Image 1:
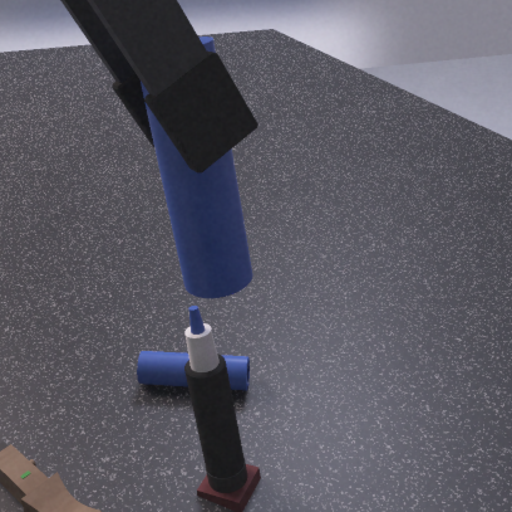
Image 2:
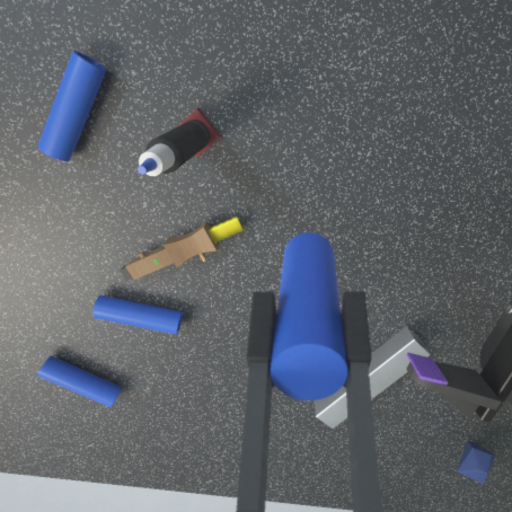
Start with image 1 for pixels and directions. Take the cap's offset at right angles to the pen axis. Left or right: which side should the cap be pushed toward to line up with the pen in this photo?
left
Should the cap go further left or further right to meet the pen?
left
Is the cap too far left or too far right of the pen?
right
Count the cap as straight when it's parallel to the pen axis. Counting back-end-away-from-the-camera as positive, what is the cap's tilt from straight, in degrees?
-2 degrees
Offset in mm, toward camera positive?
69 mm
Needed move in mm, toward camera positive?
-69 mm
